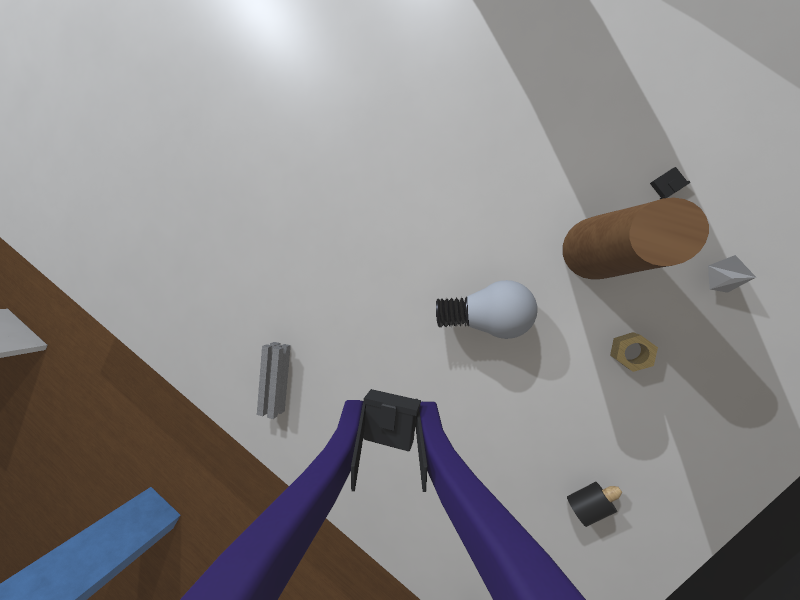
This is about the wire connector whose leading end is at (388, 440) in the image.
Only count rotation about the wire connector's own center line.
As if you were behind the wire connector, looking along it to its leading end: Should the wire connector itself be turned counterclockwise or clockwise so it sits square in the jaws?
counterclockwise
